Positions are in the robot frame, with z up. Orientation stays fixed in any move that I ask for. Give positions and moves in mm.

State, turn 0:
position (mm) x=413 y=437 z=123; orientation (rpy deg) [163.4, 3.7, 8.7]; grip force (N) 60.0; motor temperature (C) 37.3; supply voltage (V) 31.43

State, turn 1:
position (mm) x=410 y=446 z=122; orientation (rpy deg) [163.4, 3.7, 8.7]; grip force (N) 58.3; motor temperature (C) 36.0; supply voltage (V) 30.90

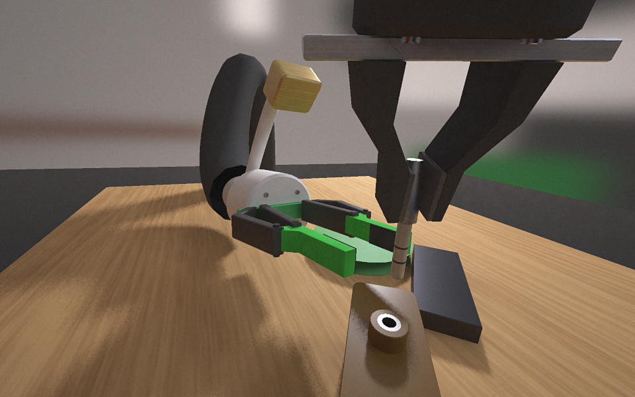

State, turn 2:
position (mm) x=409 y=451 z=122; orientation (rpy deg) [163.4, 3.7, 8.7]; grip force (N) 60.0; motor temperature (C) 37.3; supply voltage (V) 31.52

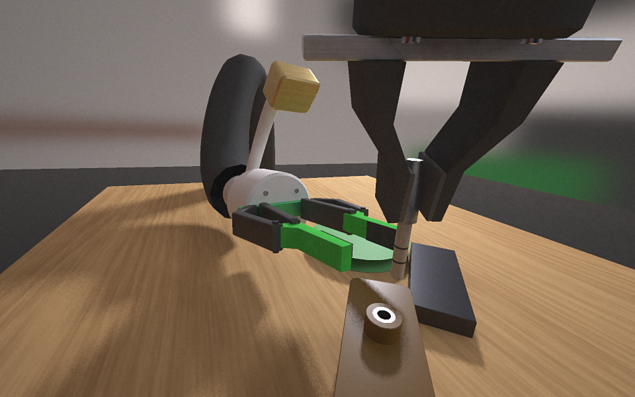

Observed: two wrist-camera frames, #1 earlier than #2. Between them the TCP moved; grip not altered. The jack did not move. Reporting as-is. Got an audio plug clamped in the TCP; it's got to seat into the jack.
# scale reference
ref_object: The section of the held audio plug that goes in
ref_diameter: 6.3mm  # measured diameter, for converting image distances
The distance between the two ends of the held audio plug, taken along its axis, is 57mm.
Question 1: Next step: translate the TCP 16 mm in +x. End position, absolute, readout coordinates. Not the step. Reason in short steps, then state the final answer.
Now at x=409 y=451 z=122
Move by x=16 y=0 z=0
x: 409 + 16 = 425
y: 451 + 0 = 451
z: 122 + 0 = 122
So: x=425 y=451 z=122
